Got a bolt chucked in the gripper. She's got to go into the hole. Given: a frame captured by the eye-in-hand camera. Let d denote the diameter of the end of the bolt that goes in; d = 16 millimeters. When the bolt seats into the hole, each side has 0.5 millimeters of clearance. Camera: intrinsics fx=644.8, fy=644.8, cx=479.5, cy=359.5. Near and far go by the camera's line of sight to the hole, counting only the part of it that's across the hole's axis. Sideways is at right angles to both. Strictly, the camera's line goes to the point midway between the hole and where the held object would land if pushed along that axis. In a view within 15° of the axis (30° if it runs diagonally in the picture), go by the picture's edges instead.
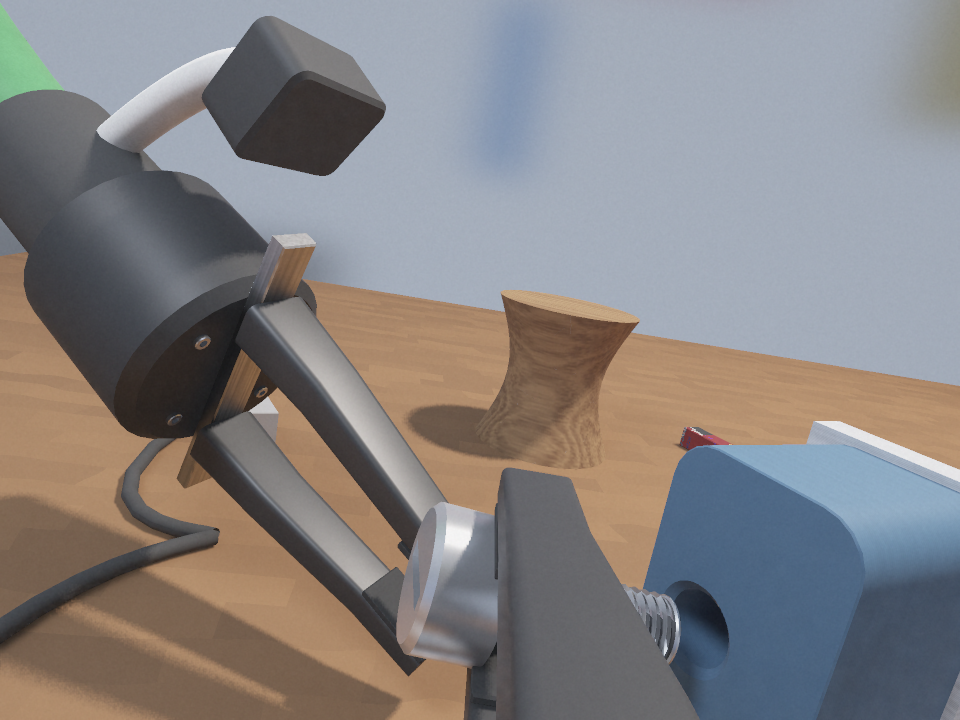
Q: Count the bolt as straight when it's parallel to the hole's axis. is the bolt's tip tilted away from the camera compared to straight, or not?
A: no
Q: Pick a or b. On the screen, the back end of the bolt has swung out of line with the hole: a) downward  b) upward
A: b
